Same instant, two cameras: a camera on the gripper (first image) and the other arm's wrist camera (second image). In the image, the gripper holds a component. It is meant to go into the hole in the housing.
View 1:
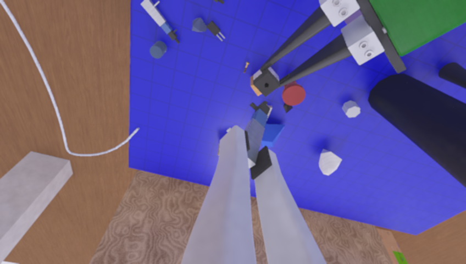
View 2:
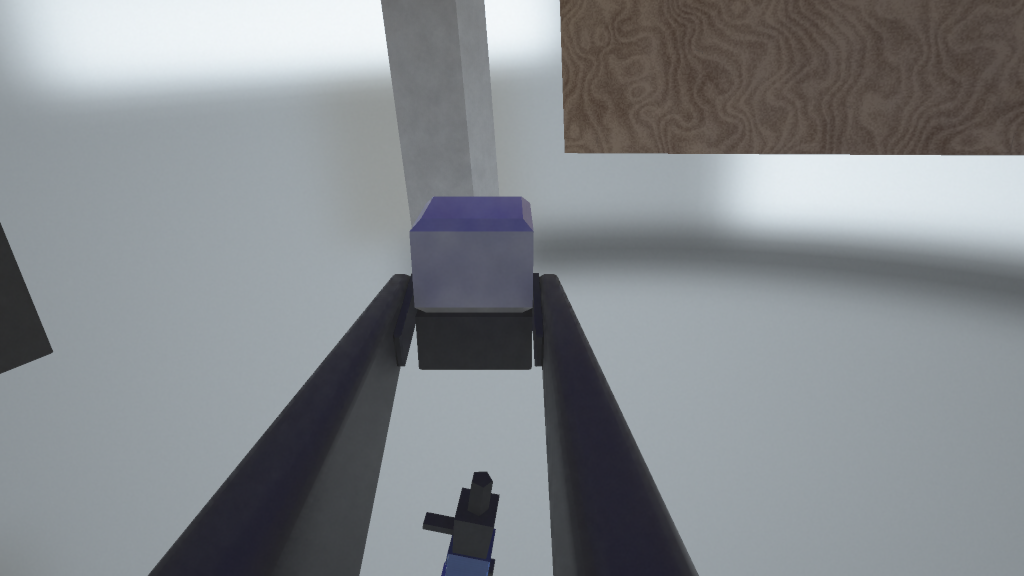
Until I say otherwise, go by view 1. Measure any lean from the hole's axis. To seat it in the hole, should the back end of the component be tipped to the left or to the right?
right
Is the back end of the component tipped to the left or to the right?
left
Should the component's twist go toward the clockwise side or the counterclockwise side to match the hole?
clockwise
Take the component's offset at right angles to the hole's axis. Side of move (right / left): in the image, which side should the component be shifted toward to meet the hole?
Right
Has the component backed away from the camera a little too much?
Yes
